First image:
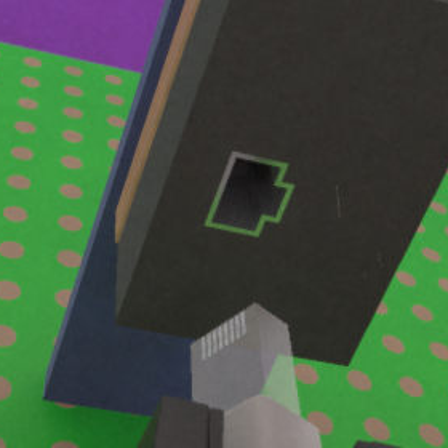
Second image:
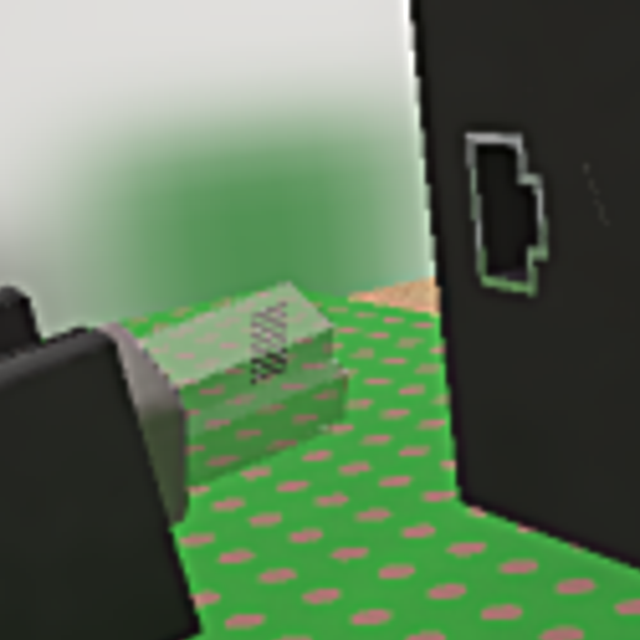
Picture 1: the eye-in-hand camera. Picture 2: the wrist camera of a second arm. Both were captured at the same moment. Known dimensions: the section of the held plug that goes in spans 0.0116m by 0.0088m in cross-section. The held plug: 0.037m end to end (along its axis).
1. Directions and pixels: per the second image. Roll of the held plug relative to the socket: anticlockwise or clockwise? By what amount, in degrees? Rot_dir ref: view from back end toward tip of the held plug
clockwise, 29°

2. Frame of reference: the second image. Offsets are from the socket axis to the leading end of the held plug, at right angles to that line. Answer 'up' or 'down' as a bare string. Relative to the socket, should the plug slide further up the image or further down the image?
up

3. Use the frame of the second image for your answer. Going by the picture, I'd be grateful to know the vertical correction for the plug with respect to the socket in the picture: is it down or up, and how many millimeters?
Up, 8.7 mm

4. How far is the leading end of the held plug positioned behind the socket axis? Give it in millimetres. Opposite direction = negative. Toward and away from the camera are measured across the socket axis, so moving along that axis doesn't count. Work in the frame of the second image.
+2.0

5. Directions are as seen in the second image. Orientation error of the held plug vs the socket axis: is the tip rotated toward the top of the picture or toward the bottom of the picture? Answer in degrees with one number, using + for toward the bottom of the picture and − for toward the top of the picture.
-8

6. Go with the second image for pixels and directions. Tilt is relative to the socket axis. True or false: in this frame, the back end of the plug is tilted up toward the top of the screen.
False

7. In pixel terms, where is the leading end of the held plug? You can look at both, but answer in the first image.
[238, 333]

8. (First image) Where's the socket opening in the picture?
[245, 195]

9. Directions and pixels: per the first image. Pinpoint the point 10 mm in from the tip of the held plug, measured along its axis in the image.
[244, 398]

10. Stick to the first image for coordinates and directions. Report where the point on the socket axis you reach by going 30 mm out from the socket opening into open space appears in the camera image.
[272, 339]

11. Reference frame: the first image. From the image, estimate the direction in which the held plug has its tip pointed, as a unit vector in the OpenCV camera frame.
[-0.08, -0.56, 0.82]

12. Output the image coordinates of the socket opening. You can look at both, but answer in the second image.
[501, 212]

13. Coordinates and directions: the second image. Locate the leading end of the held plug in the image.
[312, 356]

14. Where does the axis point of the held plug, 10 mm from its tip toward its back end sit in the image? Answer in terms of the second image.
[207, 398]

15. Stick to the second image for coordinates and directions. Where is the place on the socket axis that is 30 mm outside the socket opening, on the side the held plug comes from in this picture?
[188, 272]

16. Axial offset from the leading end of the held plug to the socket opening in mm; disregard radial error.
19.8 mm

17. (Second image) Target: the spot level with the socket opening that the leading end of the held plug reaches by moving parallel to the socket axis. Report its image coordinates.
[509, 312]

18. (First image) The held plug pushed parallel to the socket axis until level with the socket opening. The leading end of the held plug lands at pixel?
[226, 241]

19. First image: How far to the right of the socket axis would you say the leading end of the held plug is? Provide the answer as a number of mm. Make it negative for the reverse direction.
-4.1
